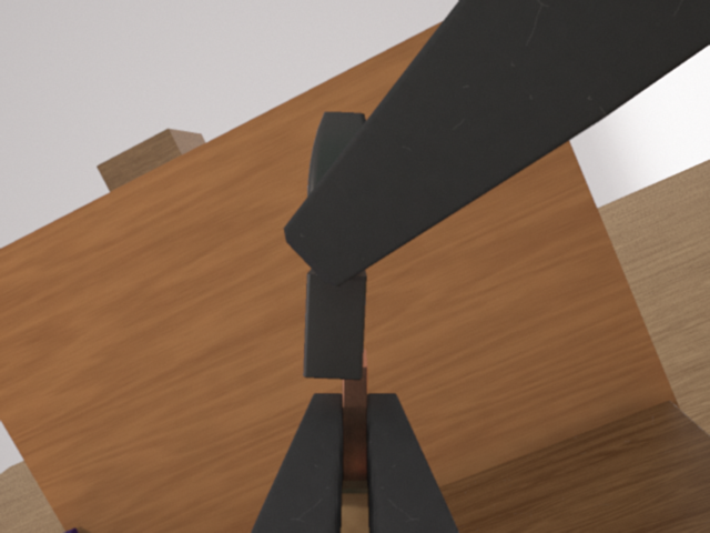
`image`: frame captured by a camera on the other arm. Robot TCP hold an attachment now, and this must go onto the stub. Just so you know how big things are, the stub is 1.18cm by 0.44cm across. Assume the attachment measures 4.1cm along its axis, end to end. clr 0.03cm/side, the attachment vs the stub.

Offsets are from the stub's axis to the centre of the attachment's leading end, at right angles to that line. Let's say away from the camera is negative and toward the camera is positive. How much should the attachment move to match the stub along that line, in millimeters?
-9.5 mm

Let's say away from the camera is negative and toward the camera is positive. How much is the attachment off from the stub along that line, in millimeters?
+9.5 mm

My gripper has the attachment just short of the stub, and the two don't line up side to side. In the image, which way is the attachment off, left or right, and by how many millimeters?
Left, 3.7 mm

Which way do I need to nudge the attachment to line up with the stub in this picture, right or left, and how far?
Right, 3.7 mm

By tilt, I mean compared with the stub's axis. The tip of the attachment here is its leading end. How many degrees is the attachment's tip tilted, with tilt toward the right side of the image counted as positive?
-2.6°

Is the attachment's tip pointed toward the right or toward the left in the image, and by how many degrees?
Toward the left, 2.6°

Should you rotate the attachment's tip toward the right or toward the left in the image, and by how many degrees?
Toward the right, 2.6°

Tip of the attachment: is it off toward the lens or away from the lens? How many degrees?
Toward the lens, 1.7°
